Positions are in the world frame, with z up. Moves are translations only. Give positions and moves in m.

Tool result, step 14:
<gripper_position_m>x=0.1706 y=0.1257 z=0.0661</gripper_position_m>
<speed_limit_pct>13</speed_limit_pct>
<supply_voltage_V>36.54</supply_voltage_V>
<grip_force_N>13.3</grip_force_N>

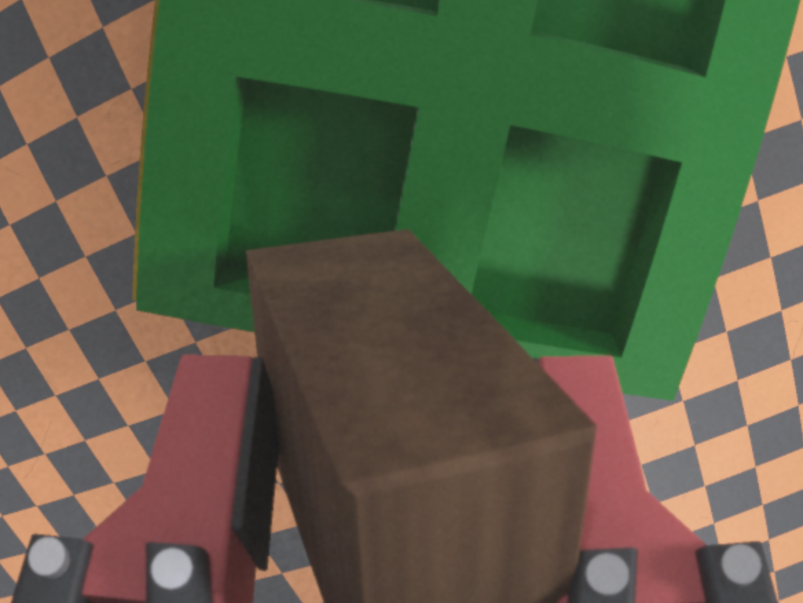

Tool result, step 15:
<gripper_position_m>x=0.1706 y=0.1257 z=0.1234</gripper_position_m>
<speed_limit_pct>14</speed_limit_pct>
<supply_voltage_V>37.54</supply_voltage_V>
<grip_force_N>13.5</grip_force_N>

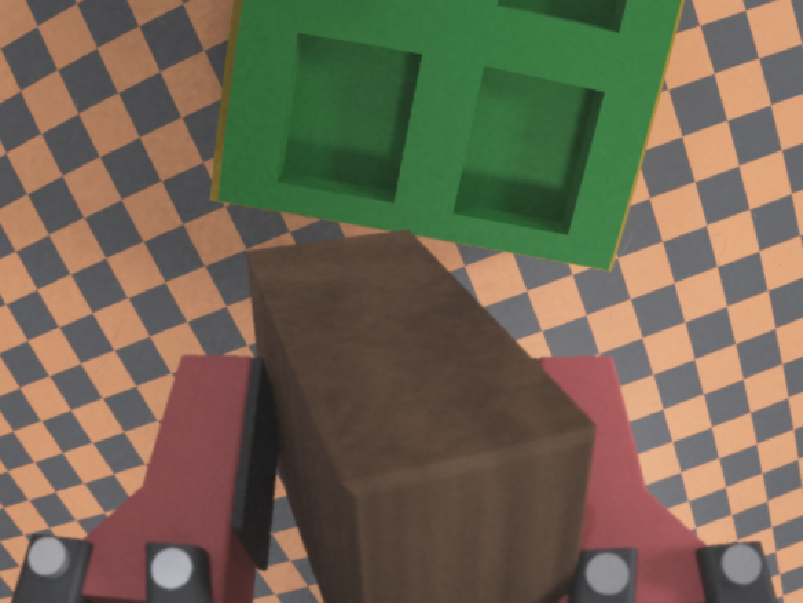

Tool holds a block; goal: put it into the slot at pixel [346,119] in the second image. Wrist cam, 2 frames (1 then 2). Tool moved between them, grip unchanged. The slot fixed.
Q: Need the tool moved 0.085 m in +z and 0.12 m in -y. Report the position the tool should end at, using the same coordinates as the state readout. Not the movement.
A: x=0.1706 y=0.0057 z=0.2084
